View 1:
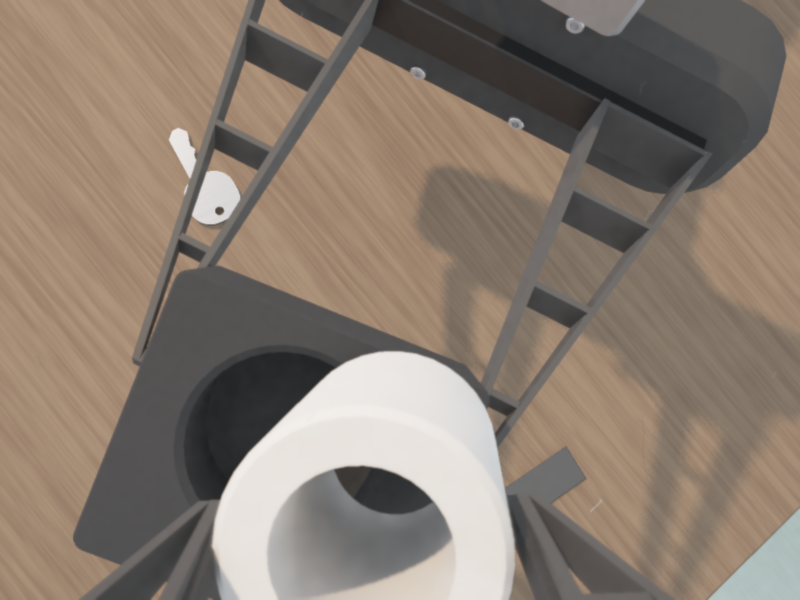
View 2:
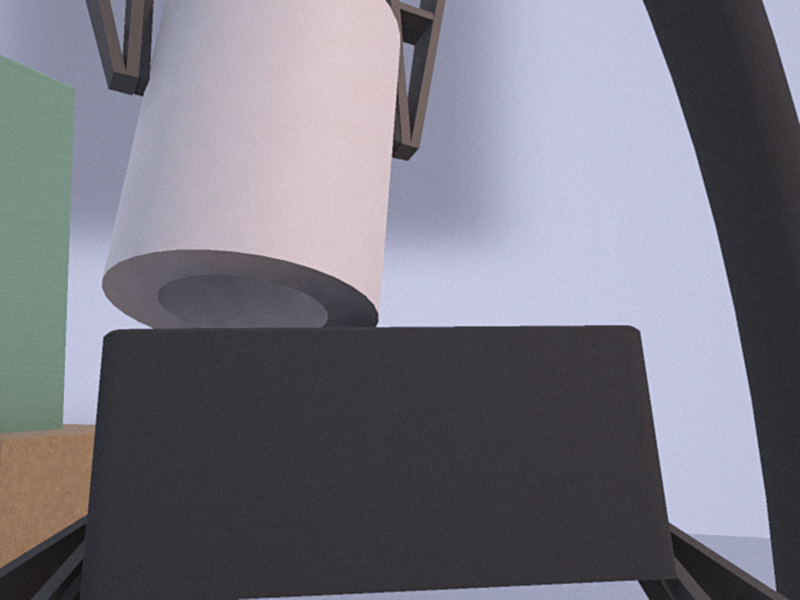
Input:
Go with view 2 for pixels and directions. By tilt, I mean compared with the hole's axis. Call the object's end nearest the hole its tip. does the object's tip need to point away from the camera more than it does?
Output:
yes

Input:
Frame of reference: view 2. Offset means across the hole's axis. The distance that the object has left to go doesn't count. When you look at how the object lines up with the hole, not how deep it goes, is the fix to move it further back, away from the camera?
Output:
Yes

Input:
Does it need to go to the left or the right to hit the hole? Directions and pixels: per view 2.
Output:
right

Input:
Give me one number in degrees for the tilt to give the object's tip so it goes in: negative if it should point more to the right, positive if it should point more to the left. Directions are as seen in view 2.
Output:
-6°

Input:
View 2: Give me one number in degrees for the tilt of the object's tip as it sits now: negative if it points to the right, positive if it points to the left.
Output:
+6°
